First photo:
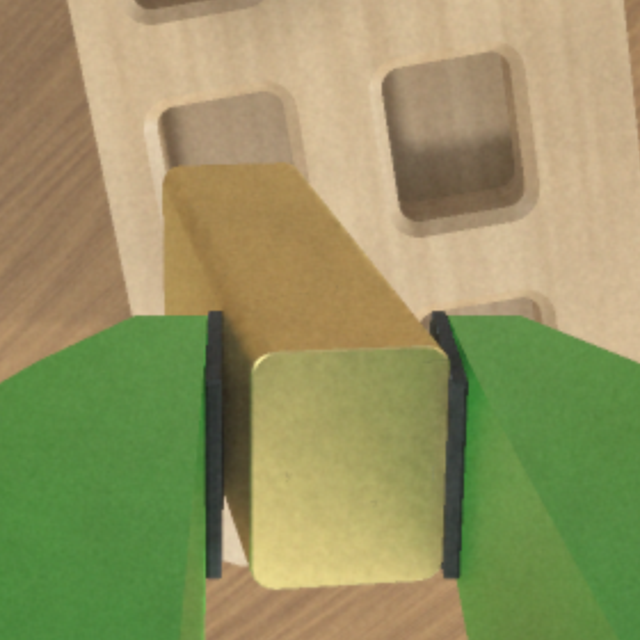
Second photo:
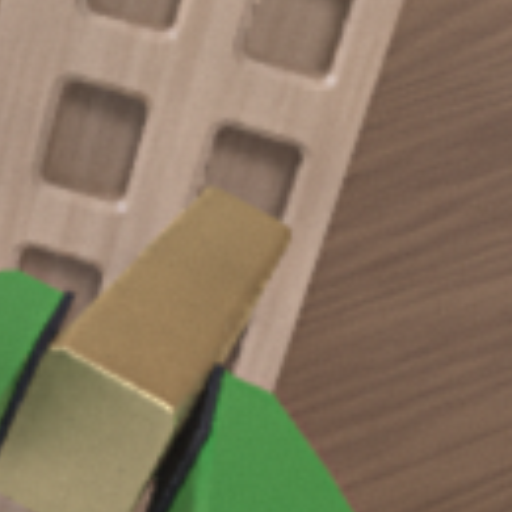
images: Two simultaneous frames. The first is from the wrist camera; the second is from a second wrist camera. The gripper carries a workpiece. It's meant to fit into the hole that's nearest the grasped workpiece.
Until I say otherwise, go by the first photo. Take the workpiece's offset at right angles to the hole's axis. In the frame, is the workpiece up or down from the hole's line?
It's up from the line in the frame.
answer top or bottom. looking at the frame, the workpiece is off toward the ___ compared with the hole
top
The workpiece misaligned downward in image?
No
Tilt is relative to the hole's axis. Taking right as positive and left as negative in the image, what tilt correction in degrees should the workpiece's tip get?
7.8°
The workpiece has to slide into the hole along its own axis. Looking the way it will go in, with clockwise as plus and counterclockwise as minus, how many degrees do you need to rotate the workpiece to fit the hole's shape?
-10.0°
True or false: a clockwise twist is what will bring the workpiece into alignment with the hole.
False
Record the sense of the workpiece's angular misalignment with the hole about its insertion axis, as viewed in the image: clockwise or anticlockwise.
clockwise
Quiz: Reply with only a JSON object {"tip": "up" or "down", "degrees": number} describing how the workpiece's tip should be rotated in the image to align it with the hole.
{"tip": "up", "degrees": 1.9}
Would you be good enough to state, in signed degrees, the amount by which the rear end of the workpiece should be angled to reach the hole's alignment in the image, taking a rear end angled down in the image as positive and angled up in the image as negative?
+1.9°
